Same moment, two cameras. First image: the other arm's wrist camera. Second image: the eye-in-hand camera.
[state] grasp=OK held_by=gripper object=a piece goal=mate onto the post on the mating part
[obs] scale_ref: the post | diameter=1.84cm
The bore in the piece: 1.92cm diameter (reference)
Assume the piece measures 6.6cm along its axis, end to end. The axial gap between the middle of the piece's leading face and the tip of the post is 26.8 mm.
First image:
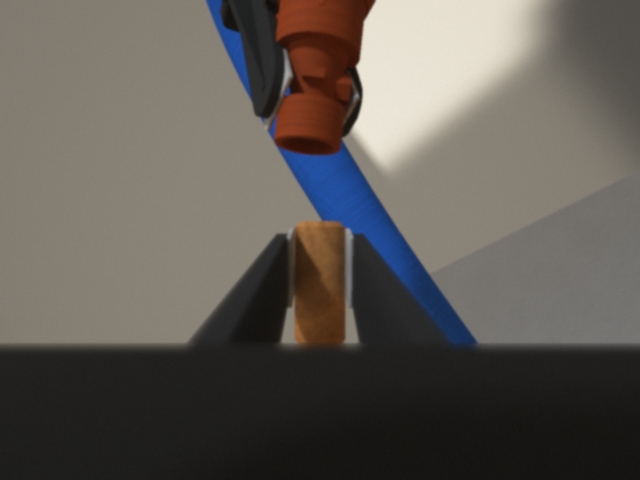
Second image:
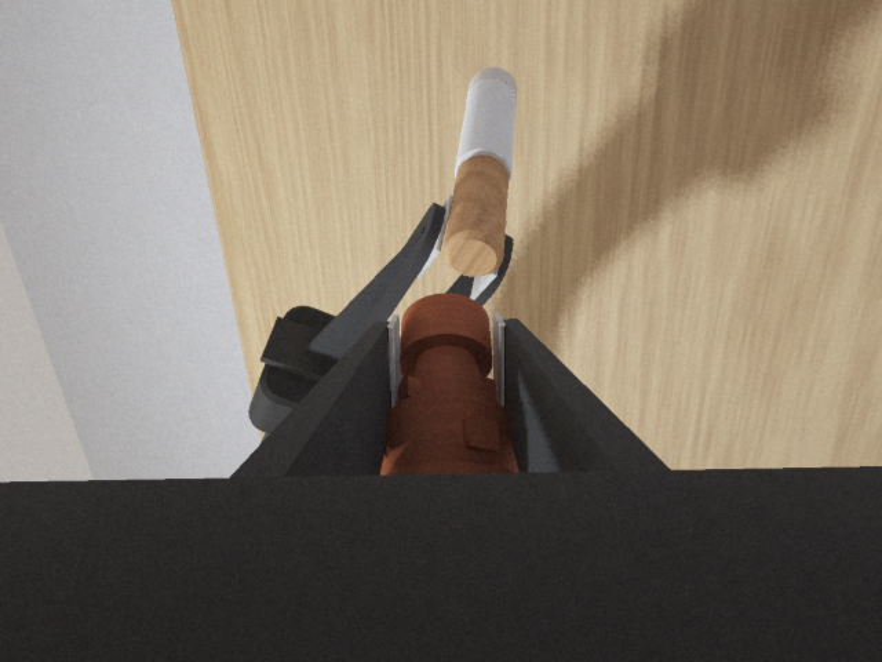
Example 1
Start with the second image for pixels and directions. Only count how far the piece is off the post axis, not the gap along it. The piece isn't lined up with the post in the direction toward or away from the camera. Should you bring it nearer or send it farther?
Nearer
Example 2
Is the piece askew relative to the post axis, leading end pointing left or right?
Left
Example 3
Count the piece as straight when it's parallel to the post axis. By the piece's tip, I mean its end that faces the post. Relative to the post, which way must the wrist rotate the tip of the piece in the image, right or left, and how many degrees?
Right, 7 degrees
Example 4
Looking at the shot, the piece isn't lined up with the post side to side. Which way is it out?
Left
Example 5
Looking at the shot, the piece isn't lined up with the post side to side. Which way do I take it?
Right
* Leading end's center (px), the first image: [307, 146]
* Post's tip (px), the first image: [319, 221]
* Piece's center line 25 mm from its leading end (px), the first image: [314, 78]
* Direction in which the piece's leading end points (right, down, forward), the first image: [-0.11, 0.99, -0.06]
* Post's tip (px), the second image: [472, 258]
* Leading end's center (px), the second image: [445, 323]
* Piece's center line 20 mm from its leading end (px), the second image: [446, 382]
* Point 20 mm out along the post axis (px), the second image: [467, 306]
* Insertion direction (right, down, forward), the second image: [0.11, -0.74, 0.66]
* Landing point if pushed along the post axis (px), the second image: [455, 258]
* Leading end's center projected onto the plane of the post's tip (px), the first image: [307, 221]
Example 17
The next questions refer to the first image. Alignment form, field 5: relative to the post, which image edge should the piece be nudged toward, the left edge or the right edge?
Right edge
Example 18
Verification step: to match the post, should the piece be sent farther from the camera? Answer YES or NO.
YES
